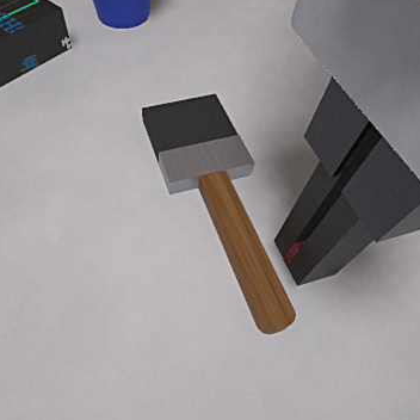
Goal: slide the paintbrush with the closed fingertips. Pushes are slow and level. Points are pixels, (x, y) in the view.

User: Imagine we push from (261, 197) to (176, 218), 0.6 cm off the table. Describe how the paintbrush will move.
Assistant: It slides, and turns clockwise by about 35° (seen from above).
